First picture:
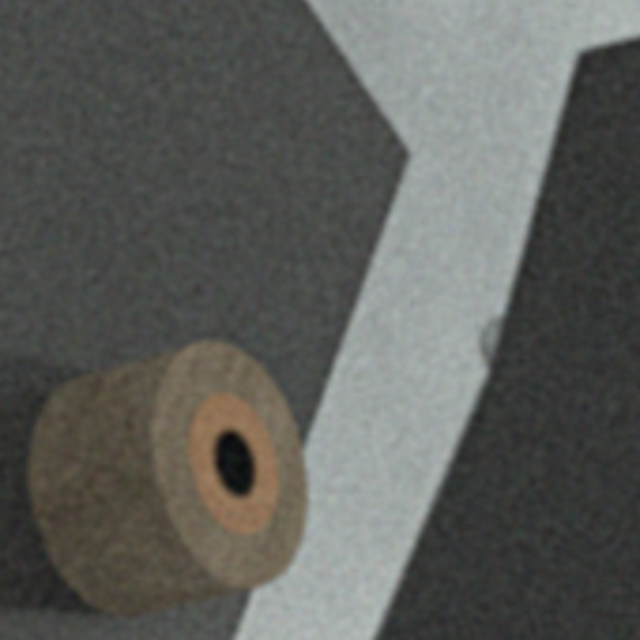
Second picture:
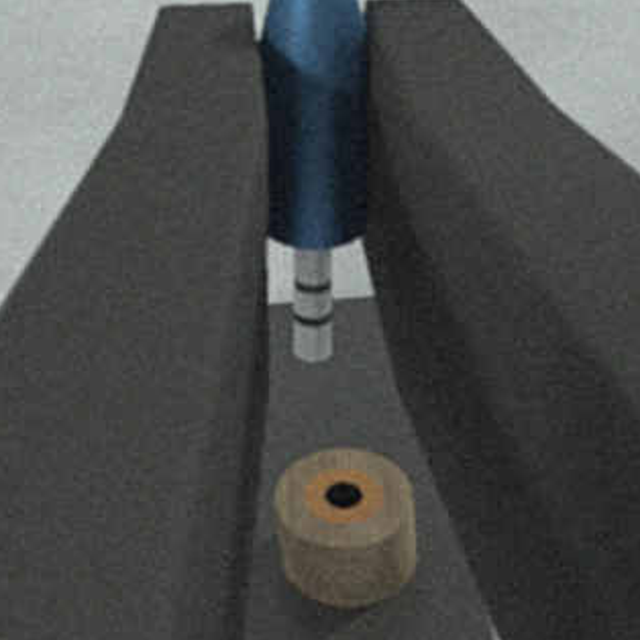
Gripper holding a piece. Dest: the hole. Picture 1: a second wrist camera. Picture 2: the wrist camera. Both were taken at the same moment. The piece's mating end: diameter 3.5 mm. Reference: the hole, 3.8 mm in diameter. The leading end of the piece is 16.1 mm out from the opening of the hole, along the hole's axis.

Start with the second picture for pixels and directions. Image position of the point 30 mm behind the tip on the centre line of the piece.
[313, 56]
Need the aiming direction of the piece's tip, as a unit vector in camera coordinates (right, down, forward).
[0.05, 0.92, 0.38]
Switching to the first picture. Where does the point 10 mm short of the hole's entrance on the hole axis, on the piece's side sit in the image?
[397, 420]
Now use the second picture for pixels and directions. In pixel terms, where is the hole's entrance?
[343, 495]
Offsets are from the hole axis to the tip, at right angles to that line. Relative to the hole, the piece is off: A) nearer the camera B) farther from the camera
B
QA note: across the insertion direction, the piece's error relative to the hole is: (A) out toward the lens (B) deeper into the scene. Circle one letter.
B
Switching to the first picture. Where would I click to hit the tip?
[490, 352]
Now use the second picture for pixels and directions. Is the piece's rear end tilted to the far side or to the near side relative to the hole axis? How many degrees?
far side, 2 degrees
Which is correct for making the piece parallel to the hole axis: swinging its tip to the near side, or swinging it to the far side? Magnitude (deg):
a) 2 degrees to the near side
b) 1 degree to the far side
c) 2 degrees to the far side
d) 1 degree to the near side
c
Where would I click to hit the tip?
[312, 355]
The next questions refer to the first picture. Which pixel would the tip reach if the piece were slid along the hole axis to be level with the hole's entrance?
[223, 424]
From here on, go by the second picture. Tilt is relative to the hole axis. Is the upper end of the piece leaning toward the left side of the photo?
No
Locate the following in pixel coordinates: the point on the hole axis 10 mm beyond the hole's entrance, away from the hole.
[336, 414]
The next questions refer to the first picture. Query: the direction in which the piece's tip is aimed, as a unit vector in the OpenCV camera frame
[-0.95, 0.22, 0.20]
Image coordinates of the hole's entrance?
[234, 463]
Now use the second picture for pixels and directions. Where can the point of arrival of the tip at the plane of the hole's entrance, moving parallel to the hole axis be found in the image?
[324, 487]
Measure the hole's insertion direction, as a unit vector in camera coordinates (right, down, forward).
[0.14, 0.90, 0.41]
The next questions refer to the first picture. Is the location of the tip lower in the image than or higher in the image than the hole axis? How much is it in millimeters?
higher, 2.2 mm
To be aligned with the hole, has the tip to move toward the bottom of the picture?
yes
